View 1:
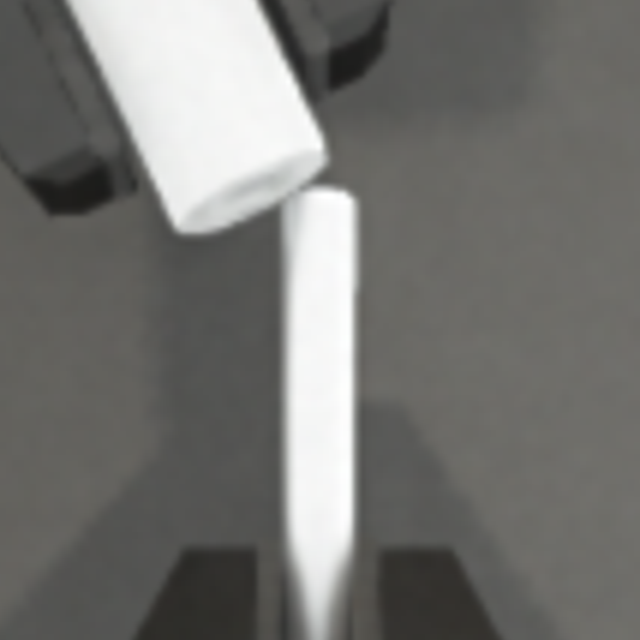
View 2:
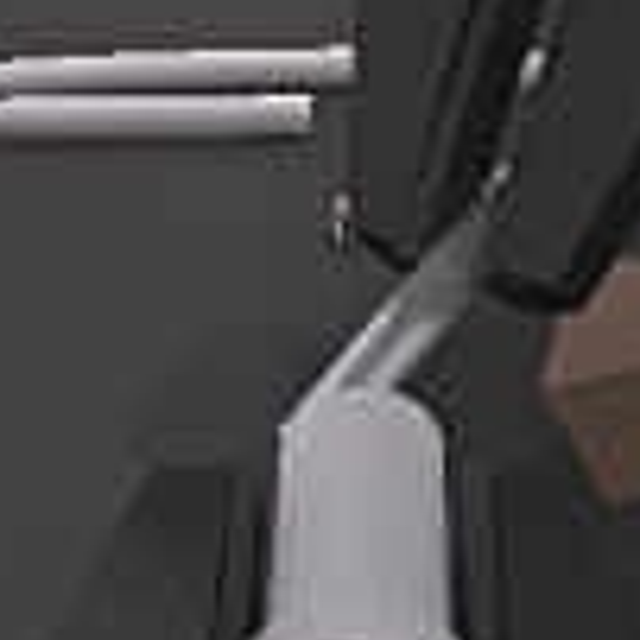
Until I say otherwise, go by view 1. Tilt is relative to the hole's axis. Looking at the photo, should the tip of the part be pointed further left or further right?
It should be pointed further left.

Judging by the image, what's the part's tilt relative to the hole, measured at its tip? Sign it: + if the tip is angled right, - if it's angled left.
26°

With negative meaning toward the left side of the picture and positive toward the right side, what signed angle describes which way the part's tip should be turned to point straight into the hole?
-26°

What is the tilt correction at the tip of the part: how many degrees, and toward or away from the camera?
4° toward the camera

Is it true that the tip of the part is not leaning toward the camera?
Yes

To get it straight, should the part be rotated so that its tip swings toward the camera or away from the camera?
Toward the camera

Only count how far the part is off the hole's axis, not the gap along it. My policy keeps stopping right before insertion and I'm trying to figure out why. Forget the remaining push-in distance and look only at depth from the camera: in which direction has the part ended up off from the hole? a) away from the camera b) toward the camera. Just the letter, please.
a

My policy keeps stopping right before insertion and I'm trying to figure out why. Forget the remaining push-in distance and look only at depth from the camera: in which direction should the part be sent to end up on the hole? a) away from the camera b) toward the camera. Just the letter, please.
b

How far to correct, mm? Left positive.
4.3 mm
